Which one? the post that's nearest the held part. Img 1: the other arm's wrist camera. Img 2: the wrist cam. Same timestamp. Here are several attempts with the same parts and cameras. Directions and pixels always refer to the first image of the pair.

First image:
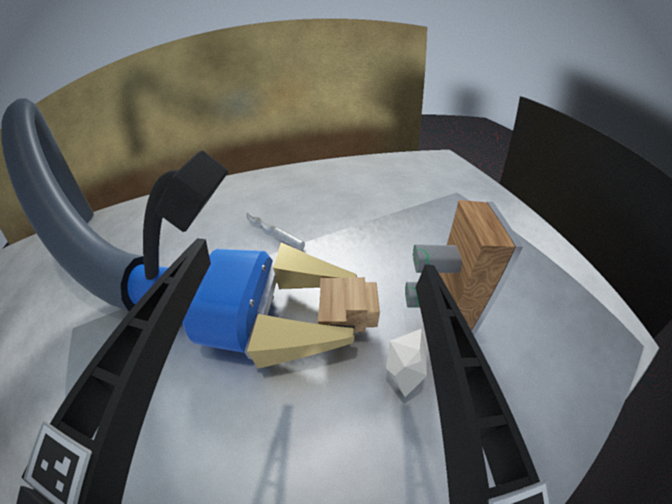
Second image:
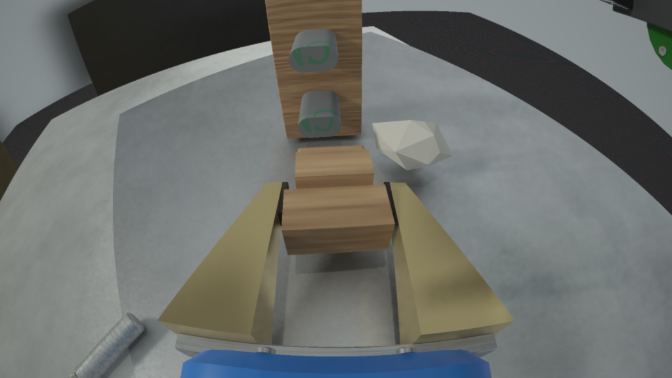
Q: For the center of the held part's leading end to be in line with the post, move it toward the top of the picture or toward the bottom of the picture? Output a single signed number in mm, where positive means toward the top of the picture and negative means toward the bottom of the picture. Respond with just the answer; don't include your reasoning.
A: 8

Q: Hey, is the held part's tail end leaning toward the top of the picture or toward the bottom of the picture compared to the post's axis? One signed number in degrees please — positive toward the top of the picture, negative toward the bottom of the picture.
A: -2

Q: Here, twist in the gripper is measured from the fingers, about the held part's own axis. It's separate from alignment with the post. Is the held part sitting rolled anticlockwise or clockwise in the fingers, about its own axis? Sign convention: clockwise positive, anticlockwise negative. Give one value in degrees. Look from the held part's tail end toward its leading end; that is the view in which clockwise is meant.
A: 0

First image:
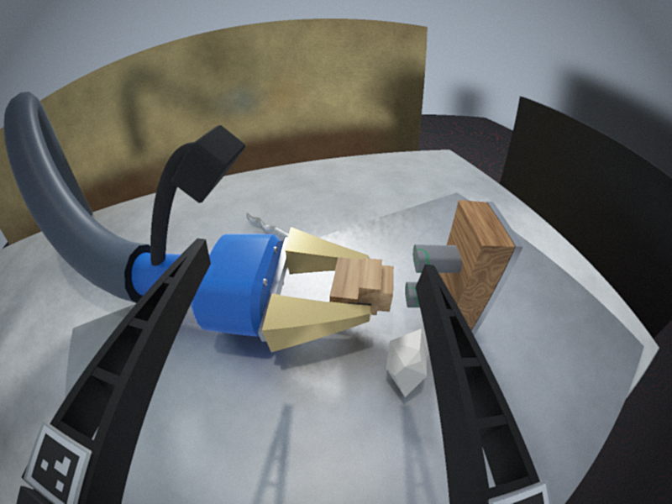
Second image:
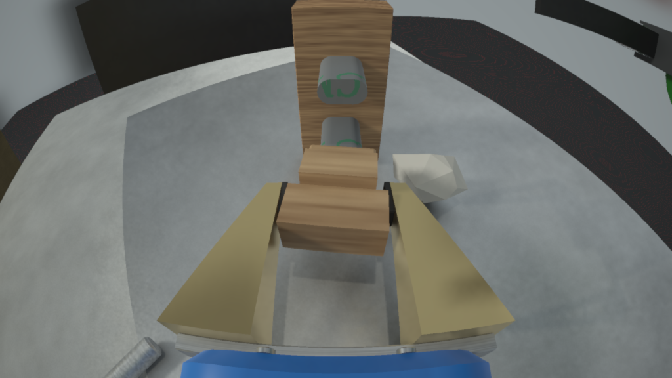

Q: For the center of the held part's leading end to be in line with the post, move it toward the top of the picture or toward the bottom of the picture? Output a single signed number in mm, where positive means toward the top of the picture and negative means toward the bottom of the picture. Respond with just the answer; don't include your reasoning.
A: -4

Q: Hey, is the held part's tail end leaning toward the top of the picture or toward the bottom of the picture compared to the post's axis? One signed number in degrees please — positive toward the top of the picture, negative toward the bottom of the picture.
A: 5

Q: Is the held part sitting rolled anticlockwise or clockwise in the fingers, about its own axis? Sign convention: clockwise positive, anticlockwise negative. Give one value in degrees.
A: 0

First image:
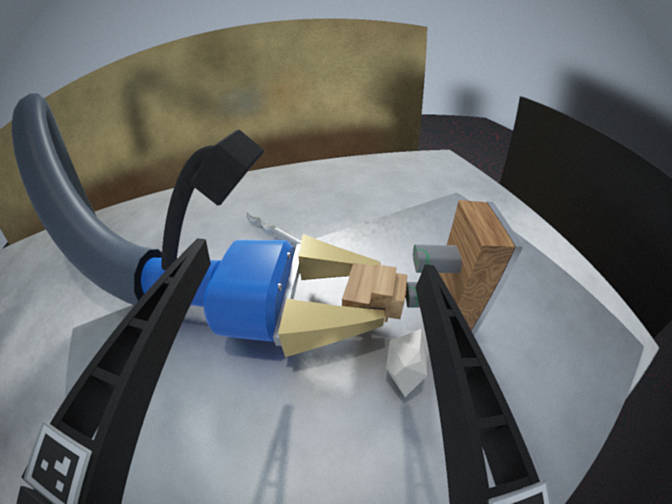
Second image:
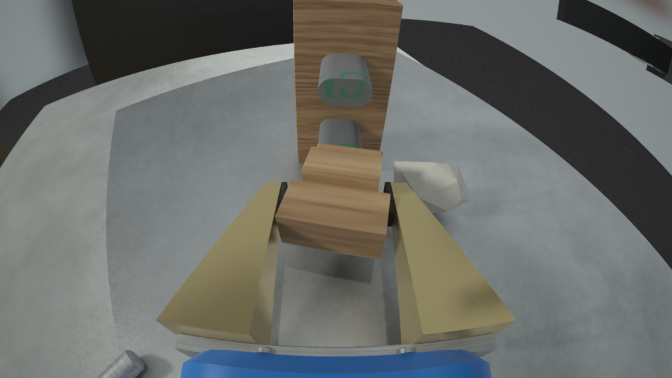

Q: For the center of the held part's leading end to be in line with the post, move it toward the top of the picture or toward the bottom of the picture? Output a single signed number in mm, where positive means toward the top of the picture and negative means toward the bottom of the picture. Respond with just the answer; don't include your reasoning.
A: 2

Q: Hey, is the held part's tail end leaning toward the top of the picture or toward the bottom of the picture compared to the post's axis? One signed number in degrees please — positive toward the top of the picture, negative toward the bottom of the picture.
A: 9

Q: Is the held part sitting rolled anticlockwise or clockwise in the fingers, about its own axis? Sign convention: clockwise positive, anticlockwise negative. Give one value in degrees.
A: 0

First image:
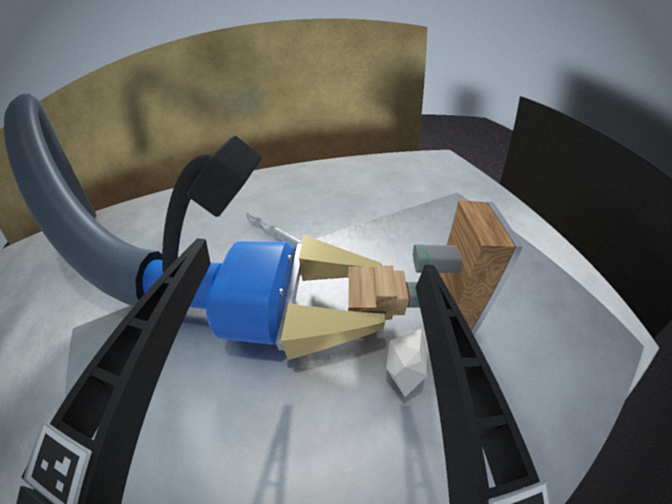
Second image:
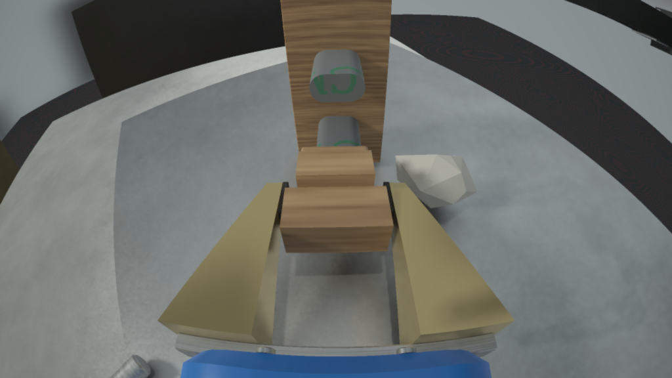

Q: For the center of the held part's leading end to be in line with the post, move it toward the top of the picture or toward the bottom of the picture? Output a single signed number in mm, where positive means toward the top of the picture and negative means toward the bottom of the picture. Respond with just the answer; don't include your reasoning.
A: -2

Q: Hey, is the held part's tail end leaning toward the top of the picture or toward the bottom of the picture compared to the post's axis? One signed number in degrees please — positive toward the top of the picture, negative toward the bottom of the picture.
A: -1

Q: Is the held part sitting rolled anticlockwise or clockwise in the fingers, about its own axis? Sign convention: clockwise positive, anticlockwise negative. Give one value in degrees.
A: 0
